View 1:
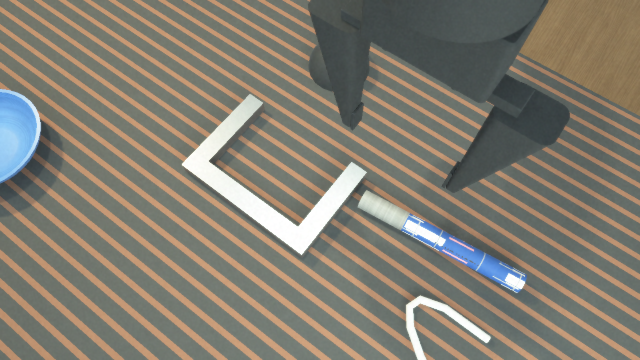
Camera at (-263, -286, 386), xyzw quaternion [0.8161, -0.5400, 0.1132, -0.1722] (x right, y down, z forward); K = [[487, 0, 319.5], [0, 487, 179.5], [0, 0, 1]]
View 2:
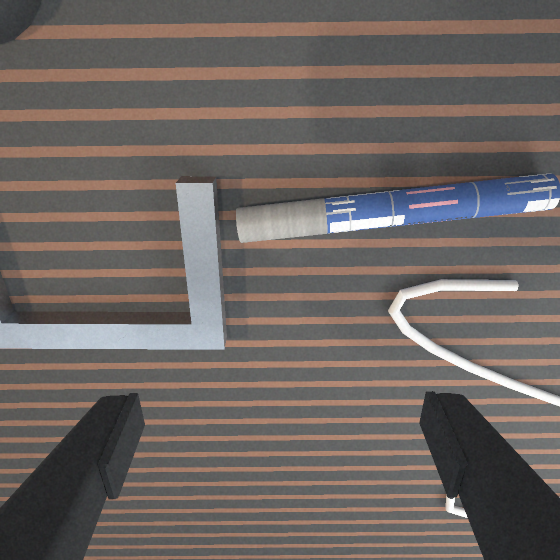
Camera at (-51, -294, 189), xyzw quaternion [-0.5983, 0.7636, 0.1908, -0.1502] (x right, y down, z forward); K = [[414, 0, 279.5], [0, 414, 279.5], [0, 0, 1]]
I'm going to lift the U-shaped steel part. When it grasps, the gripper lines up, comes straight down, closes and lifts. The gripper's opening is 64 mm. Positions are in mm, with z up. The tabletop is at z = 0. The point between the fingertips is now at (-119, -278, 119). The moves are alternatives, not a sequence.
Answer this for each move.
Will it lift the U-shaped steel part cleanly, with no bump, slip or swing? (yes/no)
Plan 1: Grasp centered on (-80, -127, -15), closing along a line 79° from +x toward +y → no
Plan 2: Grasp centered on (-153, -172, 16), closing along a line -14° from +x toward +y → no
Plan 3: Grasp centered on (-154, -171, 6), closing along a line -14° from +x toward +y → yes
